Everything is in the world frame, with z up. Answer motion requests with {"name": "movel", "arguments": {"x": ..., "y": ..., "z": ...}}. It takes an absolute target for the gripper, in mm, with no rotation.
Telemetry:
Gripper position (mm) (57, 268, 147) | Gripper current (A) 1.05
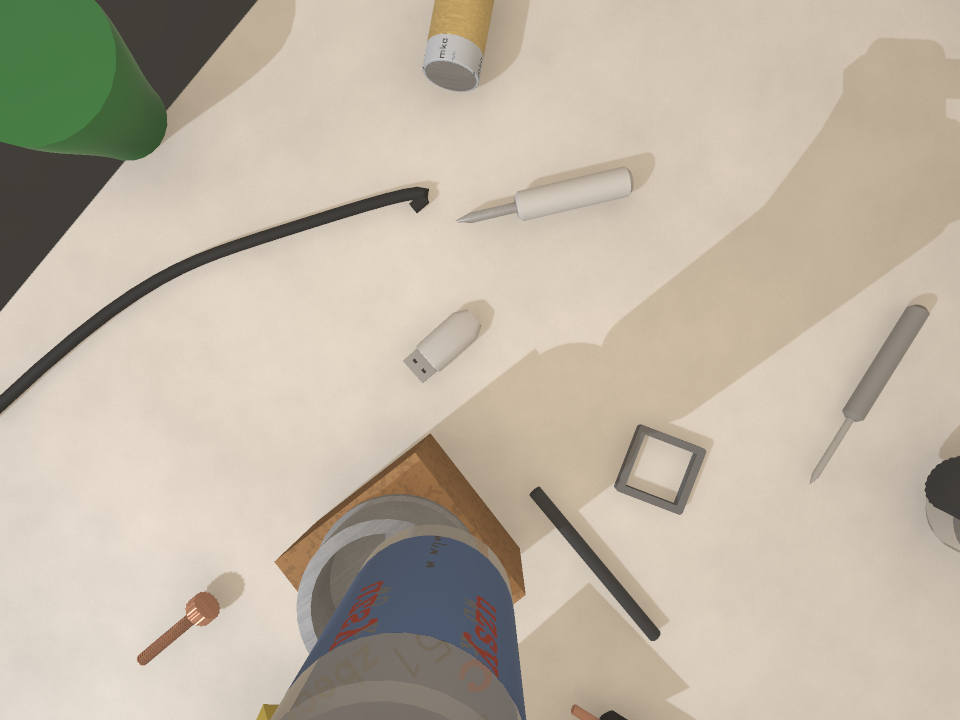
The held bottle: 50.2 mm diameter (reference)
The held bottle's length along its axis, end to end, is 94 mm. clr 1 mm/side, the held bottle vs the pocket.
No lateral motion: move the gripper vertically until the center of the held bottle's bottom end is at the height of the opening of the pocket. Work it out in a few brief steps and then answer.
Now at (57, 268, 147)
Move by (0, 0, -12)
x: 57 + 0 = 57
y: 268 + 0 = 268
z: 147 - 12 = 135
Final answer: {"name": "movel", "arguments": {"x": 57, "y": 268, "z": 135}}

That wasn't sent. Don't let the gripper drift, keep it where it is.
{"name": "movel", "arguments": {"x": 57, "y": 268, "z": 147}}

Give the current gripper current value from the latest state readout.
1.05 A
